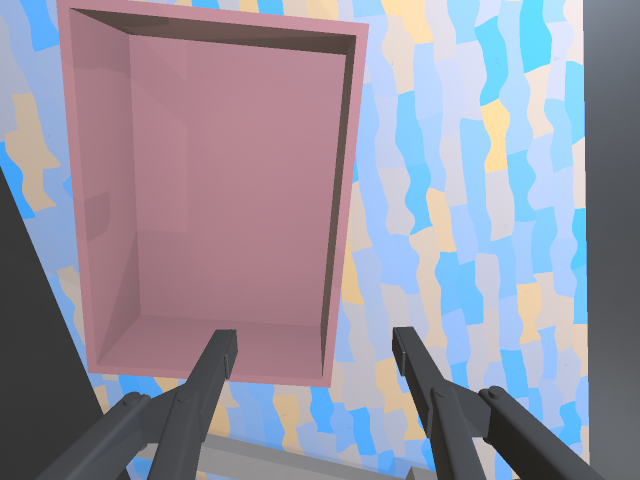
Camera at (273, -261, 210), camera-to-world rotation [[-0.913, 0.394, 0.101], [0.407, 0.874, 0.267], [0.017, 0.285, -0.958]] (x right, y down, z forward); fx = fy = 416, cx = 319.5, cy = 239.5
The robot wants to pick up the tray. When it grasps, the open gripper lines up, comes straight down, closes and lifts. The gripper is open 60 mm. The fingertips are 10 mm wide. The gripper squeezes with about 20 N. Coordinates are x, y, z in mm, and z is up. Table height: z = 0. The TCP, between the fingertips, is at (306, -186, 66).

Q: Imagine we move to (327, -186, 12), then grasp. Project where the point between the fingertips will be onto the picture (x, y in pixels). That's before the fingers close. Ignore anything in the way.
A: (276, 299)

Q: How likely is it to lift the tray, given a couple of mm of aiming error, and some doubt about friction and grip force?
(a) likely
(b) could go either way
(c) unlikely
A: b

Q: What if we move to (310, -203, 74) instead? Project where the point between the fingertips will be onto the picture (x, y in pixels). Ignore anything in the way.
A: (285, 316)

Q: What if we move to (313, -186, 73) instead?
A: (298, 355)

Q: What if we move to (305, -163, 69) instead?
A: (340, 388)

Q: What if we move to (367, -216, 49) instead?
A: (152, 313)

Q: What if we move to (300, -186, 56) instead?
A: (328, 320)

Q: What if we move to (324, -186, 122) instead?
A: (253, 473)

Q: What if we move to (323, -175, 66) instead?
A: (286, 376)
